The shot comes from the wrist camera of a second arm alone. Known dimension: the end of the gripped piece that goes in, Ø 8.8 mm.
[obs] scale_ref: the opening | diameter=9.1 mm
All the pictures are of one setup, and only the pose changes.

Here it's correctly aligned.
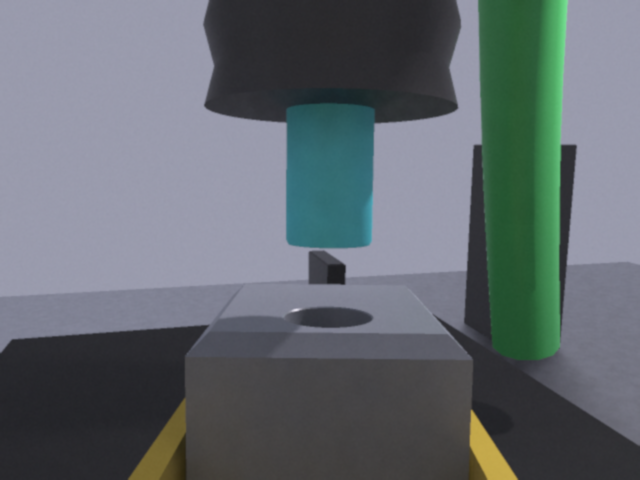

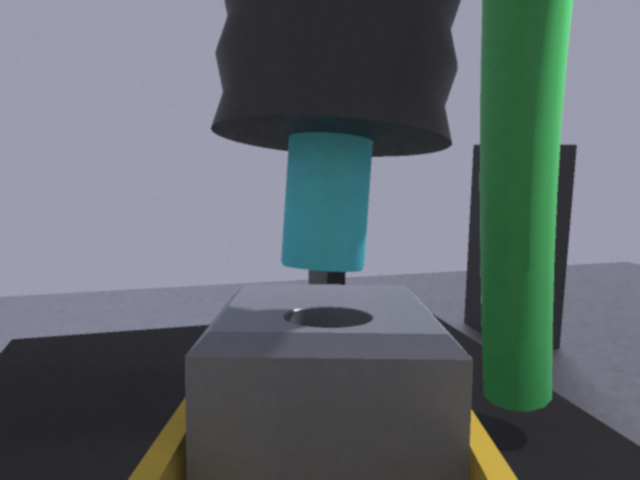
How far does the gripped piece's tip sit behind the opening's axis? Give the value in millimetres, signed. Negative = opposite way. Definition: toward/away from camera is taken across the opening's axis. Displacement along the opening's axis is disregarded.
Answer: 1.5
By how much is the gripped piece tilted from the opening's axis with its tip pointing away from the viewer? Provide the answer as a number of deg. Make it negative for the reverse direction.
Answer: -4
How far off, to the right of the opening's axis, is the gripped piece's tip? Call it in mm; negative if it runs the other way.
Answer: -0.6

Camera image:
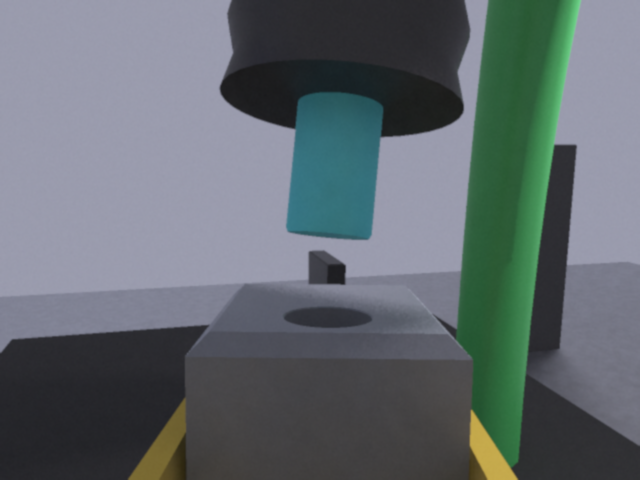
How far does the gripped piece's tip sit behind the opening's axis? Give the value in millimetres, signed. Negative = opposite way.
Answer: 0.0
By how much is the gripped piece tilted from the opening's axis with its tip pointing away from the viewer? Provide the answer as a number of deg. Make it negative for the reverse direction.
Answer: -9
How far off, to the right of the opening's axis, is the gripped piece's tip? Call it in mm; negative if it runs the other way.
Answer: -0.1

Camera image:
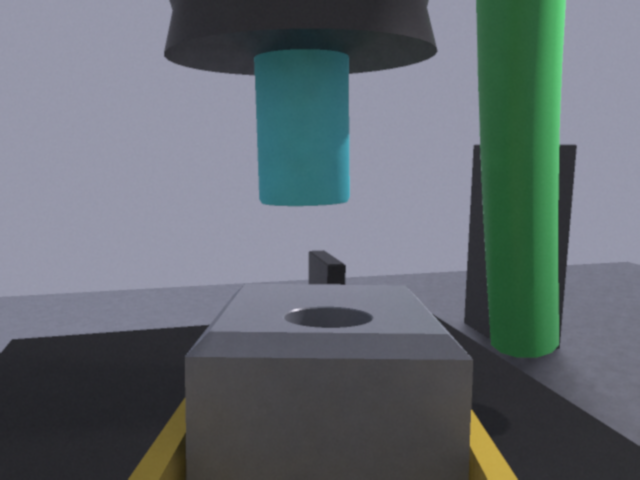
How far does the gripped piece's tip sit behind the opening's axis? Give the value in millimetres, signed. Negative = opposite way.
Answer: -2.5
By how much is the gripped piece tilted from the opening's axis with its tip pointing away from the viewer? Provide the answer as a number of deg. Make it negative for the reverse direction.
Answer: 4
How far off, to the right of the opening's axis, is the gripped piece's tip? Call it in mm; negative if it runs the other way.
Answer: -2.5
